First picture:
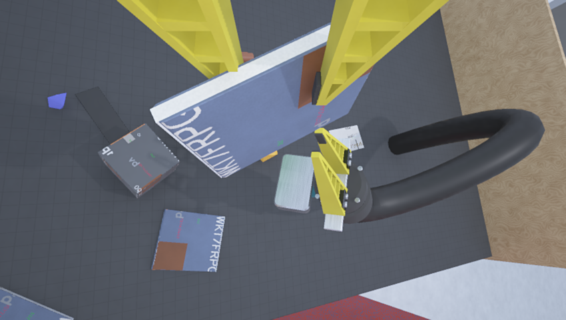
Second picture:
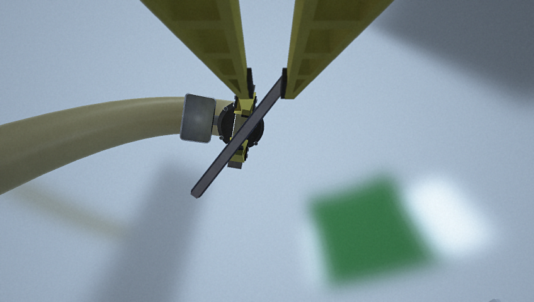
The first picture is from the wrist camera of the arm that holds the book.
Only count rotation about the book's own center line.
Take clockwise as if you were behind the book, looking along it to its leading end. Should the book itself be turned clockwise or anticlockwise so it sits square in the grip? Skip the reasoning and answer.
clockwise
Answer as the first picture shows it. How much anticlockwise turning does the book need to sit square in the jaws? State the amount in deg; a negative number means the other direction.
-29
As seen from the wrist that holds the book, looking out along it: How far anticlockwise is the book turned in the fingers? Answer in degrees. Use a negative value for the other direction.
29
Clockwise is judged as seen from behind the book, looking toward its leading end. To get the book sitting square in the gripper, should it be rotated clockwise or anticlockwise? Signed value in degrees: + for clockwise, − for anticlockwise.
29
